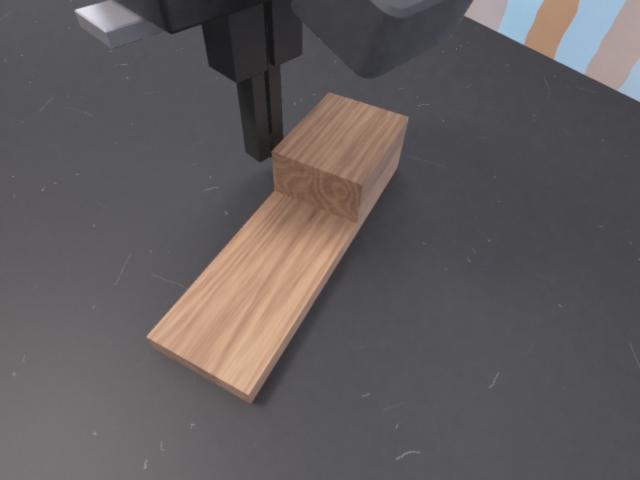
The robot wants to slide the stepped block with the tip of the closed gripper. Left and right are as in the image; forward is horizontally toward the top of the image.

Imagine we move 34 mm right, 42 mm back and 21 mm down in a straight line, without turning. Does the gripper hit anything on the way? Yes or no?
Yes
